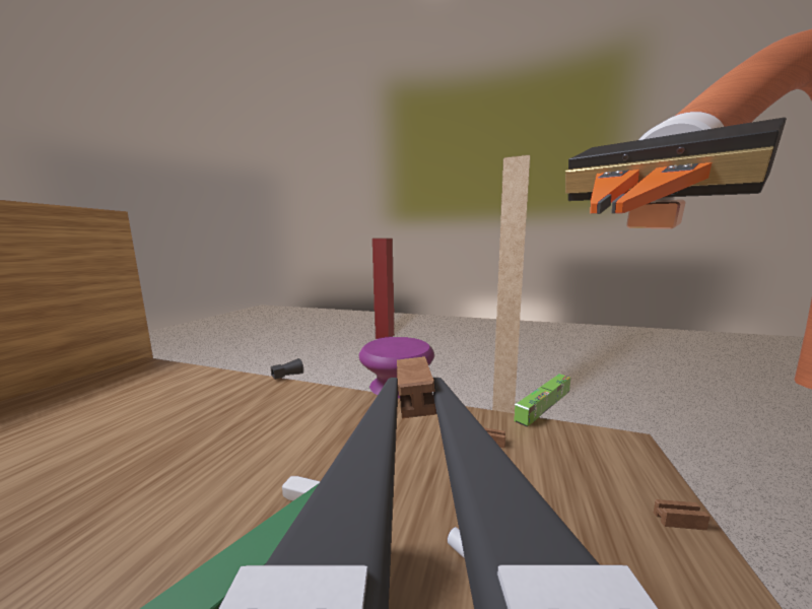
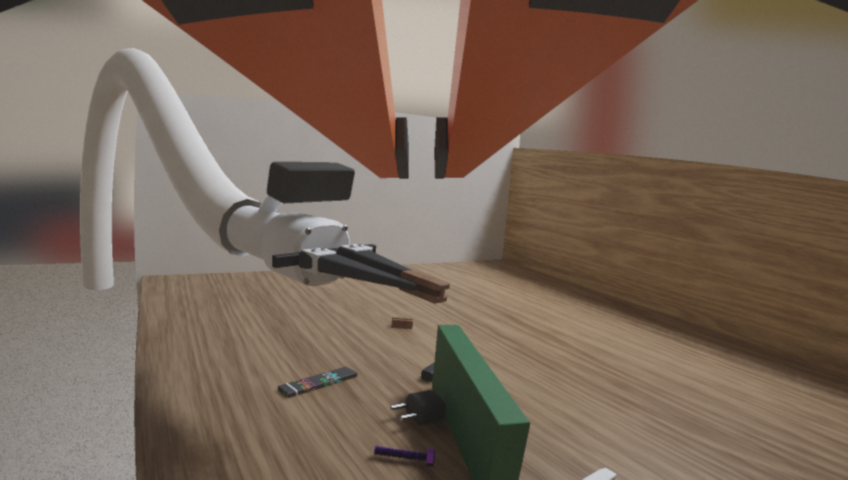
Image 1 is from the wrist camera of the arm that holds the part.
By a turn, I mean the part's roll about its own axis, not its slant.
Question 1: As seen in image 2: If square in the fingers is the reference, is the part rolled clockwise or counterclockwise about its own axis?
clockwise
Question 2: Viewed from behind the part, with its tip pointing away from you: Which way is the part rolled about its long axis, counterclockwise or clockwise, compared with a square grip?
counterclockwise
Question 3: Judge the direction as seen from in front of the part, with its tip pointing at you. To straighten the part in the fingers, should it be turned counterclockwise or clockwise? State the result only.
counterclockwise
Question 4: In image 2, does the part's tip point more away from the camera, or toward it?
toward
